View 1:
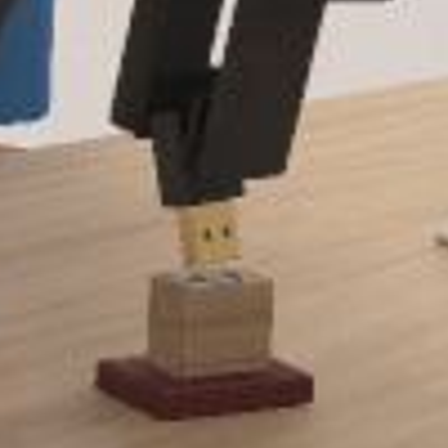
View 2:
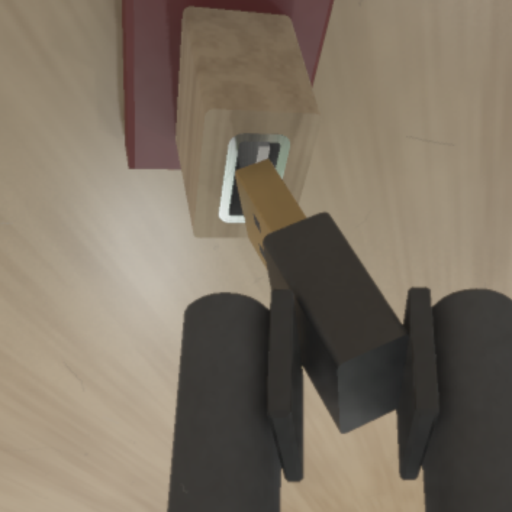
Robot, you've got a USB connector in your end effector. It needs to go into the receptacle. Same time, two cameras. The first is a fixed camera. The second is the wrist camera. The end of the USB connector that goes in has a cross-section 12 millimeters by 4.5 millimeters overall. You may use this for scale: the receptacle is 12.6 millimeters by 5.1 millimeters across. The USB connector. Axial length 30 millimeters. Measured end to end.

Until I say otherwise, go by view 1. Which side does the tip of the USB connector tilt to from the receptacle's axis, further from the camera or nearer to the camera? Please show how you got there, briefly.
If it were straight, the USB connector would be seen about 78° from end-on
It's seen about 86° from end-on
Its tail end leans 86 - 78 = 8° further from the camera, so its tip points nearer to the camera
Final answer: Nearer

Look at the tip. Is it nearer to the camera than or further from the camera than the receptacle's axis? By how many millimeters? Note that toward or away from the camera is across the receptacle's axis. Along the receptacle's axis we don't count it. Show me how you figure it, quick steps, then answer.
View 1: tip at (213, 263), receptacle at (212, 278)
View 2: tip at (257, 199), receptacle at (253, 181)
Let g be the gap along the axis, d the offset away from view 1's camera, and s the offset to the right in view 1
s ≈ 0.0 mm
In view 1 it looks 3.0 mm out along the axis: 0.98 g + 0.21 d = 3.0
In view 2 it looks 0.0 mm across the axis (right is positive): 0.65 d - 0.76 s = 0.0
Solving: g = 3.1 mm, d = 0.0 mm
Final answer: 0.0 mm

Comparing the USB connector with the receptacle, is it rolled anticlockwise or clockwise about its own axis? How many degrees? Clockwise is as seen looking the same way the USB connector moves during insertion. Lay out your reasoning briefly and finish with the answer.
Across its tip, its midline runs from (204, 263) to (221, 262)
Matched to the receptacle, that would run from (207, 263) to (218, 262)
So it's rolled about 15° anticlockwise
Final answer: Anticlockwise, 15°
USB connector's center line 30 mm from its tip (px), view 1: (190, 110)
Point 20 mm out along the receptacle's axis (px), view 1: (217, 178)
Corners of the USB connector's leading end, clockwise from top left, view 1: (183, 268), (225, 259), (242, 258), (199, 266)
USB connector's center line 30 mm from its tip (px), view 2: (371, 387)
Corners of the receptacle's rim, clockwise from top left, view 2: (239, 140), (281, 142), (265, 216), (227, 216)
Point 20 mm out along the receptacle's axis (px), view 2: (284, 311)
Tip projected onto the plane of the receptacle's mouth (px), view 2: (253, 181)
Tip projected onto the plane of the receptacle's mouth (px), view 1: (212, 278)

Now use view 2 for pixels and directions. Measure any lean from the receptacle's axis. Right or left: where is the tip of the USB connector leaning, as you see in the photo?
left

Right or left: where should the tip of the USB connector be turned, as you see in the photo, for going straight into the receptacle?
right
